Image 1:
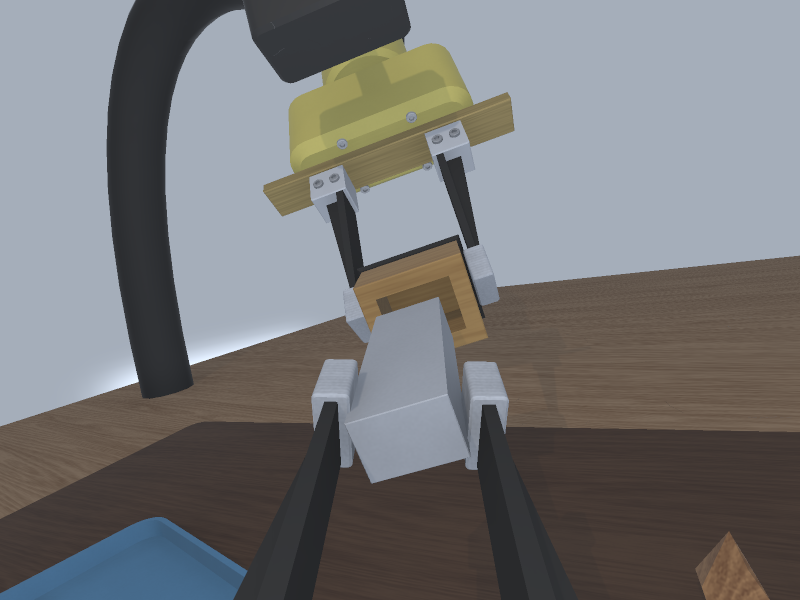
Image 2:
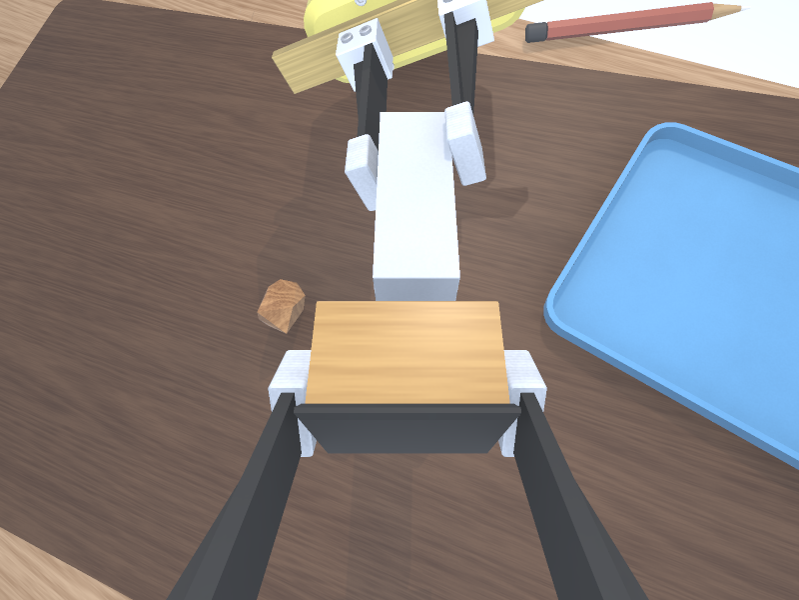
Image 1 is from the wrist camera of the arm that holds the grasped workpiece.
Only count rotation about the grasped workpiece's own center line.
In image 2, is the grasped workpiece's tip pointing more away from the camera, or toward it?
Toward
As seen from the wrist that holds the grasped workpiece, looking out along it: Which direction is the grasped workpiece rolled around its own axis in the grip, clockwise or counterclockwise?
Counterclockwise
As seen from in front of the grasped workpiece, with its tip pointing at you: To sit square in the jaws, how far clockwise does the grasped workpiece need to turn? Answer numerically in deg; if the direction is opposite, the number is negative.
-20.3
